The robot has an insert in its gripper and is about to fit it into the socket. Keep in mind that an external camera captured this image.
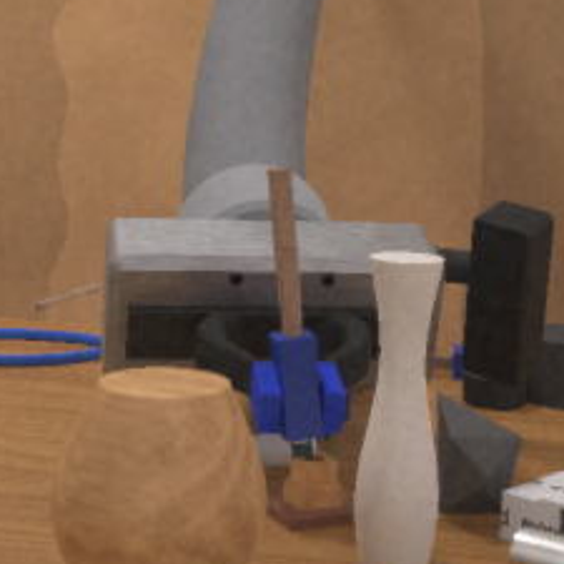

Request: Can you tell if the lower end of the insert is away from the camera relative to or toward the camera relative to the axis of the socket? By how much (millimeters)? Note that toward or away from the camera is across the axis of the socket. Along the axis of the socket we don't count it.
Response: Unclear from this view: somewhere between 5 mm toward and 8 mm away. I'd look again from closer, or from another side.
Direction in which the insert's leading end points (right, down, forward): [0.08, 1.00, -0.03]
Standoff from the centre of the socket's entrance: 2 mm
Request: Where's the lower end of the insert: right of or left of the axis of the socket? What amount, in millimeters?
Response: Left, 4 mm
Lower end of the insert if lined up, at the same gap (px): [314, 453]
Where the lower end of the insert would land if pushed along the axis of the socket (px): [302, 459]
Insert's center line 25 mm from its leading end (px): [296, 380]
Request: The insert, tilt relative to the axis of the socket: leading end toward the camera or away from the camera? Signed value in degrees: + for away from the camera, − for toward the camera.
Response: -2
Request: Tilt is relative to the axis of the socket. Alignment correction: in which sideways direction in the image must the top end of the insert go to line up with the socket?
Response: Right
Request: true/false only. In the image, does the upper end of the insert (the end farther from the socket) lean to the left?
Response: true
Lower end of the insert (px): [302, 454]
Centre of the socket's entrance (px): [314, 458]
